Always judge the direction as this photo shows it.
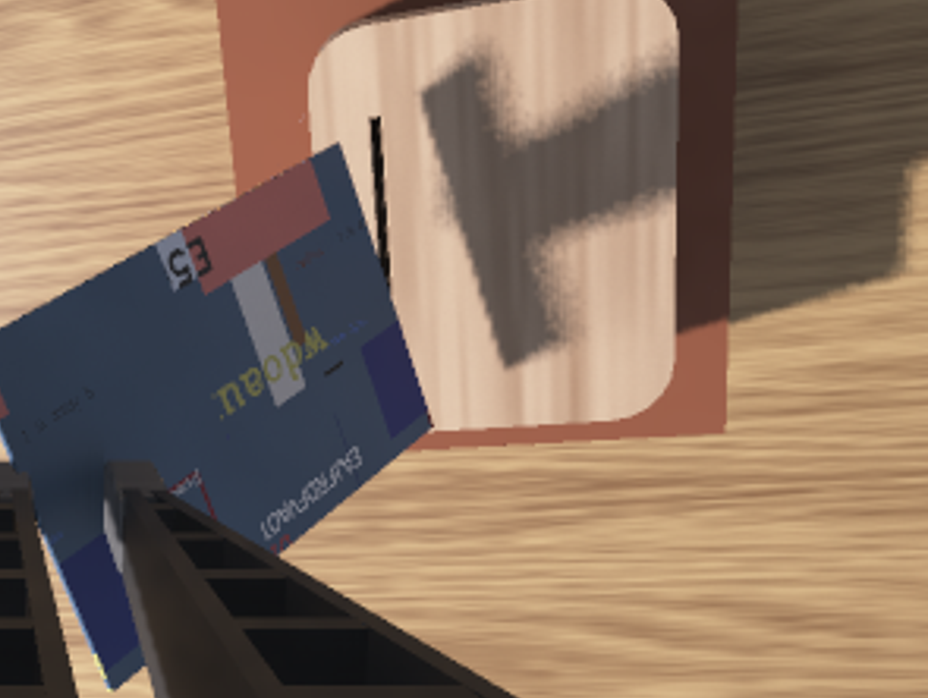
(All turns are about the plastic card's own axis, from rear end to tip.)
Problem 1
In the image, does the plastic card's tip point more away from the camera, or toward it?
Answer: Away

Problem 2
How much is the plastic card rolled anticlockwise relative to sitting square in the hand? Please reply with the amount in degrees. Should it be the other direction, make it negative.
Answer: 35
